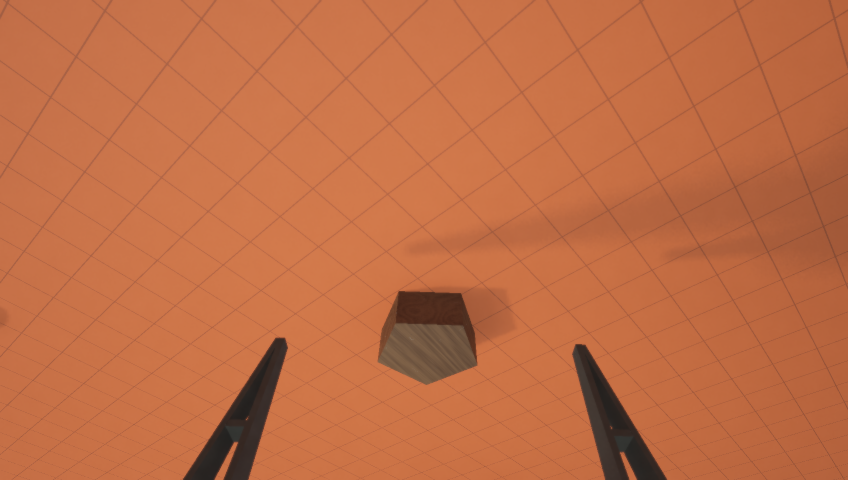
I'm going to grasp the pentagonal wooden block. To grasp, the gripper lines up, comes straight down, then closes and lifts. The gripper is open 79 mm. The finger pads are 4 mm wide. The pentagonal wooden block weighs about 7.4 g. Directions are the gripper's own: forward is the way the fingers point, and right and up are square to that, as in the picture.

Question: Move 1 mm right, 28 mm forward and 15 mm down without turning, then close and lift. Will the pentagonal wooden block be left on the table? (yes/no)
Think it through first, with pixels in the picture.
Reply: Open fingertips: (319, 307) and (547, 312)
Their height above the table: 6 mm
Way in: clear.
The fingers overlap it by 9 mm from their tips.
Width at the pads: 25 mm
Once gripped, the pads press on it about 20° from head-on.
Weight: about 7.4 g
Center of mass: (428, 336), 12 mm horizontally from the middle of where it's gripped
The pads can hold that.
Answer: no
